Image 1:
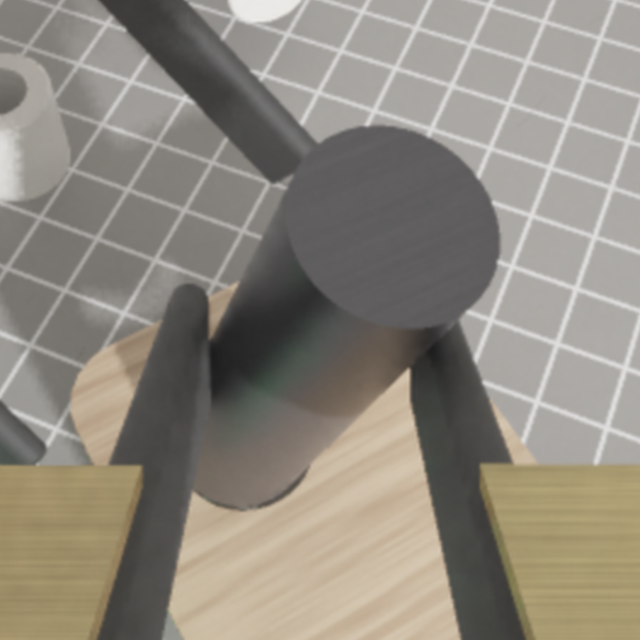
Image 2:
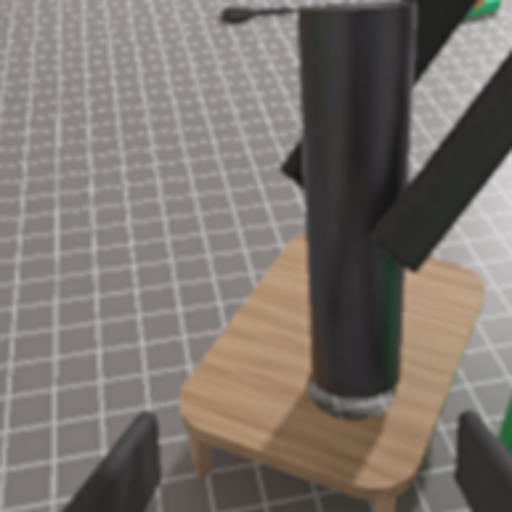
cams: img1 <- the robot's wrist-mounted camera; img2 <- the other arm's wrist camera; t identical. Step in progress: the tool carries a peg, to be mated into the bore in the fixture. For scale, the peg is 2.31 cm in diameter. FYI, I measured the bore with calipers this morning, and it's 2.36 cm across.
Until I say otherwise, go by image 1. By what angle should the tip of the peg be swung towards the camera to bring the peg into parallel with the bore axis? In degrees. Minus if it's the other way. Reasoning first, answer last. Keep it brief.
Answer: Tip at [239, 436]
50 mm back along its center line: [314, 333]
If it were straight, that would be at [218, 281]
The difference has a component of 56.2 px nearer to the camera
At about 6.78 px/mm, that's 56.2 / 6.78 = 8.3 mm
Its rear end leans asin(8.3 / 50) = 10° that way, so its tip points further from the camera
=> 10

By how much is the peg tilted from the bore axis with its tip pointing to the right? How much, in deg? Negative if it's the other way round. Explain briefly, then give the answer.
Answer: Tip at [239, 436]
50 mm back along its center line: [314, 333]
If it were straight, that would be at [218, 281]
The difference has a component of 87.9 px to the right
At about 7.79 px/mm, that's 87.9 / 7.79 = 11.3 mm
Its rear end leans asin(11.3 / 50) = 13° that way, so its tip points to the left
=> -13
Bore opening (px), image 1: [245, 443]
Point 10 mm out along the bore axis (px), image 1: [241, 419]
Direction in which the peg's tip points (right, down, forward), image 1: [-0.24, 0.41, 0.88]
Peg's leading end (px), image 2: [356, 374]
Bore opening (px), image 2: [351, 385]
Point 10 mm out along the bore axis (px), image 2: [353, 358]
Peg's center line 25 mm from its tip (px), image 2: [356, 285]
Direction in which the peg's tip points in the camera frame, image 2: [0.04, 0.84, 0.53]
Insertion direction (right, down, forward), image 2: [0.00, 0.66, 0.75]
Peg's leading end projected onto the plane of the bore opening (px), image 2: [355, 386]
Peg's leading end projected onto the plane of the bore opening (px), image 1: [240, 446]

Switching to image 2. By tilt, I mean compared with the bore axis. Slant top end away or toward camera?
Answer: toward
